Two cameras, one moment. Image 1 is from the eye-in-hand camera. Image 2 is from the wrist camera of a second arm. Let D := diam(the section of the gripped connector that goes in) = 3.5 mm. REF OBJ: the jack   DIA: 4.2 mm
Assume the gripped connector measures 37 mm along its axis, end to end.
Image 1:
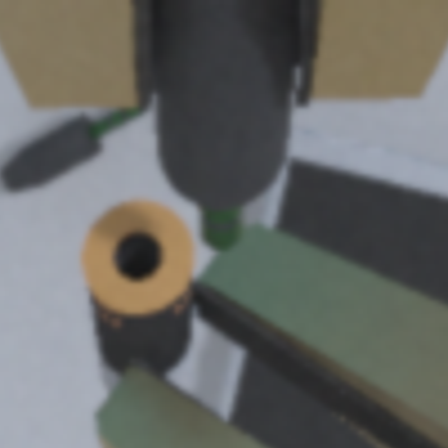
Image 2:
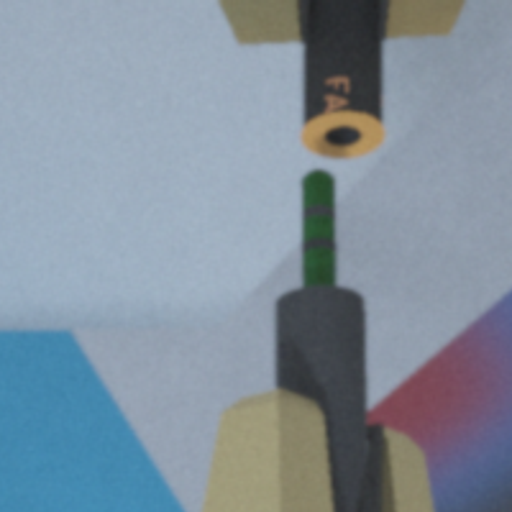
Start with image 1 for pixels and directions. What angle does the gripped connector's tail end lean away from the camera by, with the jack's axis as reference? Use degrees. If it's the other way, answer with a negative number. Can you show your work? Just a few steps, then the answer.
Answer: If it were straight, the gripped connector would be seen about 25° from end-on
It's seen about 24° from end-on
Its tail end leans 25 - 24 = 1° towards the camera, so its tip points away from the camera
Final answer: -1
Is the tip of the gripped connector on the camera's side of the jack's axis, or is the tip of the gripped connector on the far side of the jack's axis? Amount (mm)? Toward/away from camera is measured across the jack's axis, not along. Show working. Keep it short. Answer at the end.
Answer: Image 1: tip at (221, 231), jack at (138, 256)
Image 2: tip at (318, 175), jack at (342, 136)
Let g be the gap along the axis, d the offset away from image 1's camera, and s the offset to the right in image 1
s ≈ 6.7 mm
In image 1 it looks 1.1 mm out along the axis: 0.42 g + 0.91 d - 0.04 s = 1.1
In image 2 it looks 3.7 mm out along the axis: 0.87 g + 0.32 d - 0.39 s = 3.7
Solving: g = 8.1 mm, d = -2.2 mm
Final answer: 2.2 mm to the camera's side
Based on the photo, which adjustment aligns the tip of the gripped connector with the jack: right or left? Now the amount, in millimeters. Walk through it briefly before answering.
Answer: Tip at (221, 231), jack at (138, 256)
Gap along the axis ≈ 8.0 mm
Pushed straight in, it lands at (220, 278)
Its miss has a component of 81.3 px right
Scale that way ≈ 12.21 px/mm
Offset = 81.3 / 12.21 = 6.7 mm
Final answer: 6.7 mm left
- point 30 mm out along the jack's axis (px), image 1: (121, 48)
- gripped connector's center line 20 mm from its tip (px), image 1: (223, 99)
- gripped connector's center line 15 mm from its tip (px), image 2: (320, 313)
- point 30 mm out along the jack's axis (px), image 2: (340, 399)
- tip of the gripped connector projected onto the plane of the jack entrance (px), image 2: (318, 102)
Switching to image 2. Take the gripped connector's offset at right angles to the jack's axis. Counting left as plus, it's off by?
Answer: 2.6 mm
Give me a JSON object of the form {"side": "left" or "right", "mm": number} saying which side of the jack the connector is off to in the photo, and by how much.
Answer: {"side": "left", "mm": 2.6}
